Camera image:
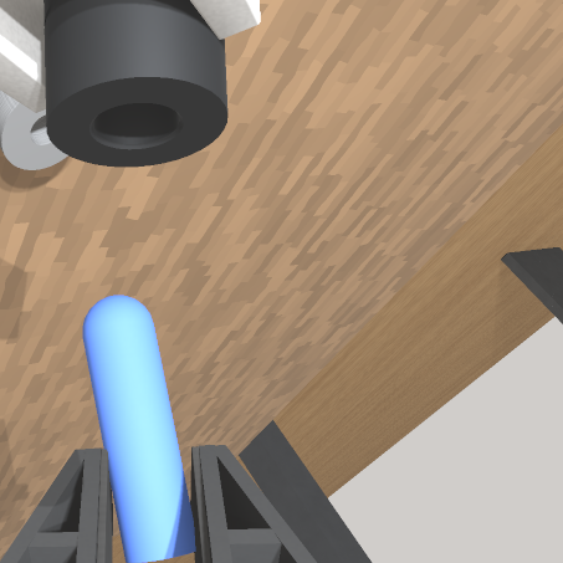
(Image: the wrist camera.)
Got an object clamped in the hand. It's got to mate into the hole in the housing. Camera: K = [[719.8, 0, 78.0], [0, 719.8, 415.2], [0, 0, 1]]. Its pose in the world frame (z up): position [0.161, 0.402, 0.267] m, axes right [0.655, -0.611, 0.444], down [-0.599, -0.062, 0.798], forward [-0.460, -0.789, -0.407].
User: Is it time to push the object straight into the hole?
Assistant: Not yet. Swing the object's rear end 9 degrees left, pivoting on its tip. Move the object 4.6 mm right. Then push it straight in.

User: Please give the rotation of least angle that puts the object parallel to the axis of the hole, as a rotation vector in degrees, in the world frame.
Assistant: [-5, -8, -3]

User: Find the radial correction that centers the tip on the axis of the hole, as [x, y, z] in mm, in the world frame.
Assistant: [3.4, -2.3, 2.1]
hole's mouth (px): (136, 127)
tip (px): (111, 297)
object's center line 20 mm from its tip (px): (136, 424)
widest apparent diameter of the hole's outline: 86 px
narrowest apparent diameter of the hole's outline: 42 px
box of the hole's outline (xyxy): [93, 105, 179, 147]
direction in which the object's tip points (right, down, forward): [-0.18, -0.98, 0.10]
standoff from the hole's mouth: 26.9 mm
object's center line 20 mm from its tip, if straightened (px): (115, 426)
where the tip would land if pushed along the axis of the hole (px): (106, 130)
